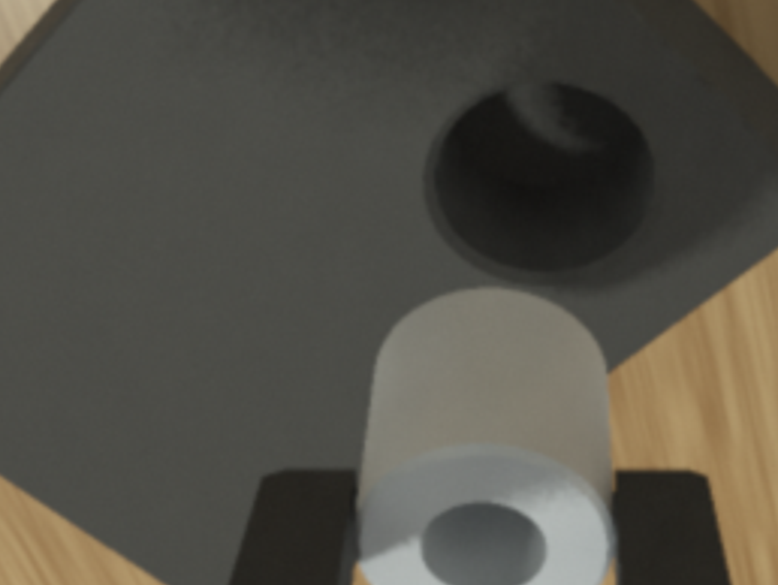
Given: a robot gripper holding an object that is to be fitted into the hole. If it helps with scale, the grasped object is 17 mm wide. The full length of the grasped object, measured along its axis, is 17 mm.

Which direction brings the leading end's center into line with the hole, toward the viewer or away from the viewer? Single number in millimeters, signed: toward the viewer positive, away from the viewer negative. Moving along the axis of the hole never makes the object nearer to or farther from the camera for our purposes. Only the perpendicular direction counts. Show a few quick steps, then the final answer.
Leading end at [490, 384], hole at [544, 186]
Gap along the axis ≈ 18.0 mm
Pushed straight in, it lands at [497, 251]
Its miss has a component of 66.3 px away from the viewer
Scale that way ≈ 10.48 px/mm
Offset = 66.3 / 10.48 = 6.3 mm
=> 6.3
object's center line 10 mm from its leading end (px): [486, 474]
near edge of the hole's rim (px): [548, 87]
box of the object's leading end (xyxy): [375, 289, 607, 472]
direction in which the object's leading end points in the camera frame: [0.00, -0.70, 0.72]
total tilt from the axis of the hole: 0°
